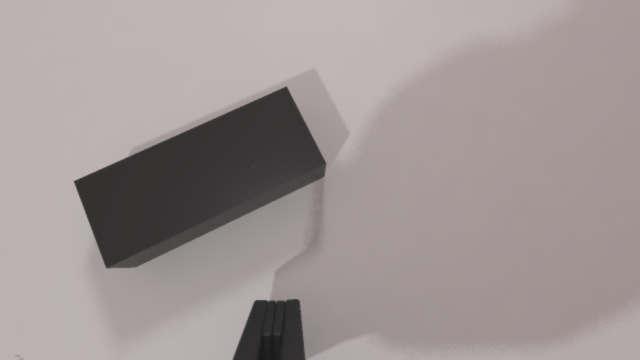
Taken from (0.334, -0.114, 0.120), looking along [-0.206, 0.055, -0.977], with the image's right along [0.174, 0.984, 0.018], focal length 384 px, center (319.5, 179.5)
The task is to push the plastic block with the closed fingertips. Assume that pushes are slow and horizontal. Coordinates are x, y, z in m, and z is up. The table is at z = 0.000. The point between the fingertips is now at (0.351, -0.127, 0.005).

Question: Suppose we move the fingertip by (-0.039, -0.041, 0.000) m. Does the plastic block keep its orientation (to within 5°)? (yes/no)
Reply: no
